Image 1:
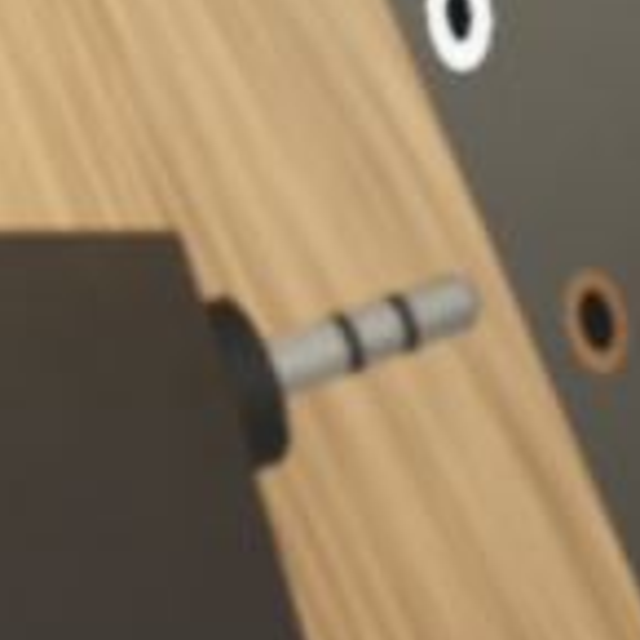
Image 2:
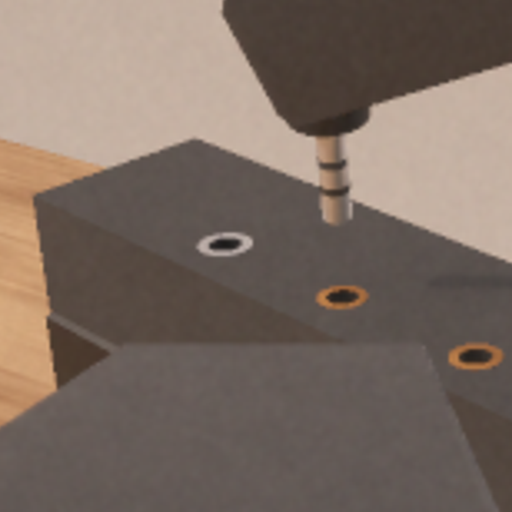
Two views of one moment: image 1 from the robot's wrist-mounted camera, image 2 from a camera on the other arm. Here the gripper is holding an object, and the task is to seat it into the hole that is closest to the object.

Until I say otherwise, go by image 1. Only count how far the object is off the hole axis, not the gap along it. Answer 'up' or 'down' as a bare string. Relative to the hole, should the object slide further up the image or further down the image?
down
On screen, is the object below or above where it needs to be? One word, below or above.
above
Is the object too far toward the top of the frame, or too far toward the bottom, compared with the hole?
Too far toward the top
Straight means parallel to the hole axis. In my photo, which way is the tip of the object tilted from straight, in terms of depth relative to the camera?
Toward the camera
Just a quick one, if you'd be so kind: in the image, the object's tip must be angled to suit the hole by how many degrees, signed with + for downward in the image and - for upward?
+9°
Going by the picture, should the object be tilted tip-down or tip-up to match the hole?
tip-down
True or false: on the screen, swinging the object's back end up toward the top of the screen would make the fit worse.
False
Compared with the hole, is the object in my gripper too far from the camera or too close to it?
It's too close to the camera.
